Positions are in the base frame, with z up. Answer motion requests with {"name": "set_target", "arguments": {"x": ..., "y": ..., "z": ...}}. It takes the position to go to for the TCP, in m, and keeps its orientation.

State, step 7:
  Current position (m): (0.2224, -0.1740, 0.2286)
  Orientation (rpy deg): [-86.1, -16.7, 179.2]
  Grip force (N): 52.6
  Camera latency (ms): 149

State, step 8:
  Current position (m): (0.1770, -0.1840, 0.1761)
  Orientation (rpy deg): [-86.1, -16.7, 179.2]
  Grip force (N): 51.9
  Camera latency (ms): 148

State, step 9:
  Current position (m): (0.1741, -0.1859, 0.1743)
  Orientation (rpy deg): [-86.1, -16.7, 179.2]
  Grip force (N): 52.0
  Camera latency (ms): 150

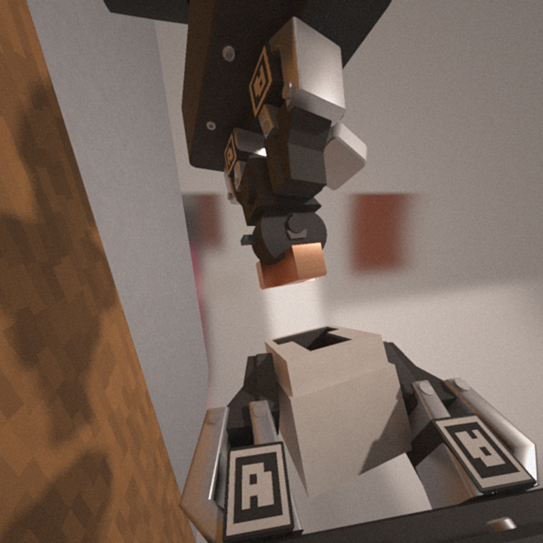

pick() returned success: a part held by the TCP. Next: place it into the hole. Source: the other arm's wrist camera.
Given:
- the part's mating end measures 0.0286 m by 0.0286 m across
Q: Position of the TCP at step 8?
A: (0.1770, -0.1840, 0.1761)
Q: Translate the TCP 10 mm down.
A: {"name": "set_target", "arguments": {"x": 0.1741, "y": -0.1859, "z": 0.1643}}
